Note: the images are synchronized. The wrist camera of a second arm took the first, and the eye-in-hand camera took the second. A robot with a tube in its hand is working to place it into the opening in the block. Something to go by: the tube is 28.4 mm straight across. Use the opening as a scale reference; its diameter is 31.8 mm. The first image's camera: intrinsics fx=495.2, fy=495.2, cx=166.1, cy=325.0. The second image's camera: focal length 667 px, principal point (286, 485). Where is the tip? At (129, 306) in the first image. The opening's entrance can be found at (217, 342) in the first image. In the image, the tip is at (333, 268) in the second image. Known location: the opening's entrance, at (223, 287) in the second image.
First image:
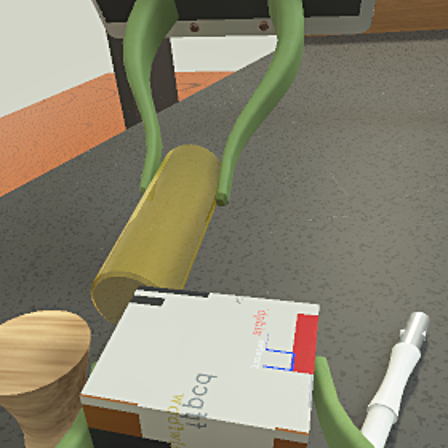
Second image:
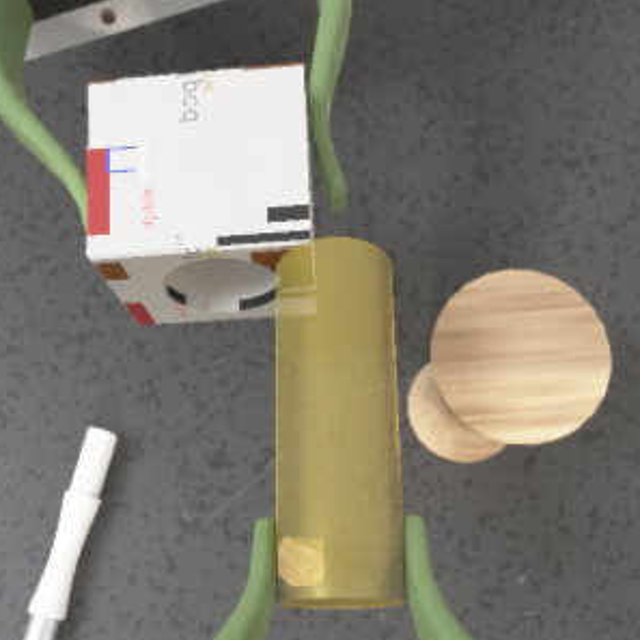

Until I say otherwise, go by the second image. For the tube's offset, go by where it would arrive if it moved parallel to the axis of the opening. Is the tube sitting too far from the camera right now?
No
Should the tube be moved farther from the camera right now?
Yes
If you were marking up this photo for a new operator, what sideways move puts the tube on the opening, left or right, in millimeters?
Left, 28.6 mm
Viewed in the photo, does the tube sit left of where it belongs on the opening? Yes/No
No
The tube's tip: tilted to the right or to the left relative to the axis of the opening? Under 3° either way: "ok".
ok
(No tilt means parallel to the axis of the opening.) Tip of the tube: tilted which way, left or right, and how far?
2° to the right
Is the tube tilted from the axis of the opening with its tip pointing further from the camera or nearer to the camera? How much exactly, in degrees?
6° further
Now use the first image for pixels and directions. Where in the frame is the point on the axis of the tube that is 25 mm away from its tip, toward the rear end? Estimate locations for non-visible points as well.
(152, 258)
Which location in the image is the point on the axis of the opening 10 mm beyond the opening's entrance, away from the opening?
(222, 322)
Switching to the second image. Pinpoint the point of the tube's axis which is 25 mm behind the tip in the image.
(335, 361)
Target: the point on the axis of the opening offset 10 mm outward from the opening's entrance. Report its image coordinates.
(223, 323)
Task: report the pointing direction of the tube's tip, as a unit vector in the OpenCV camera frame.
[0.00, -0.97, 0.26]
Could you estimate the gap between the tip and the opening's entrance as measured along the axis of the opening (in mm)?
1.6
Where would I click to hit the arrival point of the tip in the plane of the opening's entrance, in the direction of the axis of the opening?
(333, 262)
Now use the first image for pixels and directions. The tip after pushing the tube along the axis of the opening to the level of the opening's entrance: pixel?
(128, 309)
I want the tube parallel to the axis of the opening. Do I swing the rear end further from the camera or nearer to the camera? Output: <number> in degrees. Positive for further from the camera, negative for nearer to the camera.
7
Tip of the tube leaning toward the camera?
No
